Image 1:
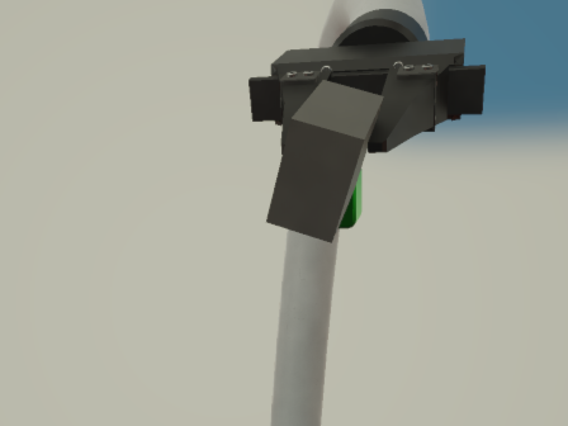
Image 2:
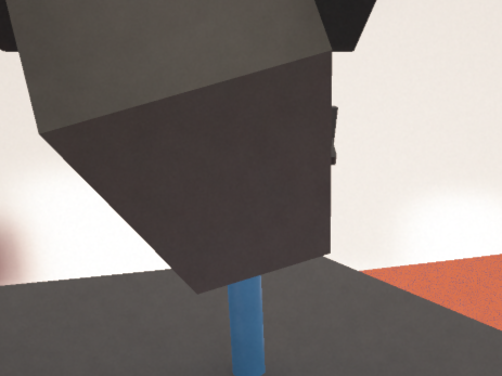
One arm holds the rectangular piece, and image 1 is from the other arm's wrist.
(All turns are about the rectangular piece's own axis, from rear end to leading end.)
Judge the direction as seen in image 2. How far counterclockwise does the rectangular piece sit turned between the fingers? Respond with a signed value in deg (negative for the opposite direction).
18
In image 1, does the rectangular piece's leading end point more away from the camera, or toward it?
Toward
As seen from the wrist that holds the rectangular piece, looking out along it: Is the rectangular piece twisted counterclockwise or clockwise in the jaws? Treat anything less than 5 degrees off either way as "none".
Counterclockwise
